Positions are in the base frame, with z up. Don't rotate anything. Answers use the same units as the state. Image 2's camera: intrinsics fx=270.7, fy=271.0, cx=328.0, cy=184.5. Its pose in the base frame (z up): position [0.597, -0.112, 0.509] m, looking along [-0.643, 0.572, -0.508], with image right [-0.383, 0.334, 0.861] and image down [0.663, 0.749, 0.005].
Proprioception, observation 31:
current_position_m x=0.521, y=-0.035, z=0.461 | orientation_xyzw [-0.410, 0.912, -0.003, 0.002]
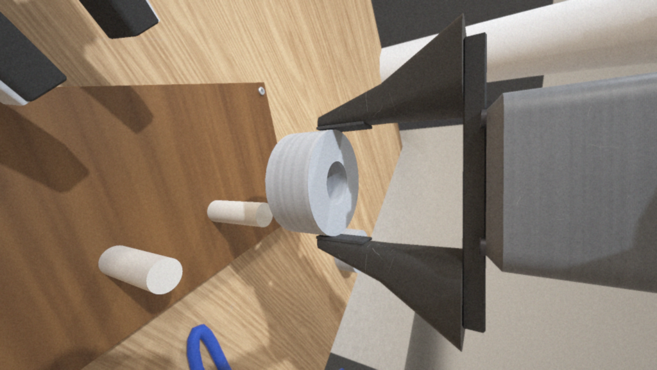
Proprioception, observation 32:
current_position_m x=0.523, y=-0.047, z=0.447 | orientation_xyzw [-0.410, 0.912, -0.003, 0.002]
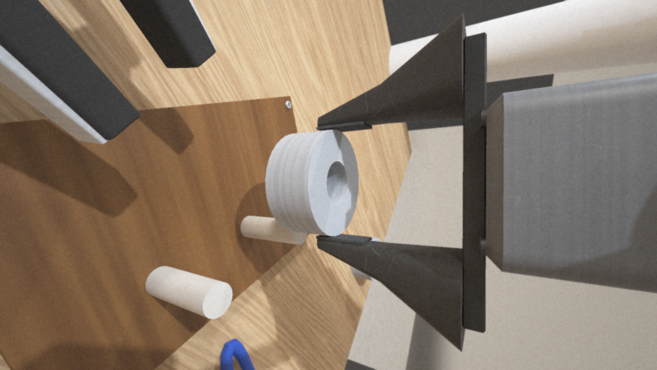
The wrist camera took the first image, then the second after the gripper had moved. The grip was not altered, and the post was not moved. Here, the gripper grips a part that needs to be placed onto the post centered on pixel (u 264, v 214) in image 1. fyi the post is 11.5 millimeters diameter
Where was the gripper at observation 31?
x=0.521, y=-0.035, z=0.461
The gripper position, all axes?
x=0.523, y=-0.047, z=0.447
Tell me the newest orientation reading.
[-0.410, 0.912, -0.003, 0.002]
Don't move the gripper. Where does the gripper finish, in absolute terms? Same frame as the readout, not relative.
x=0.523, y=-0.047, z=0.447
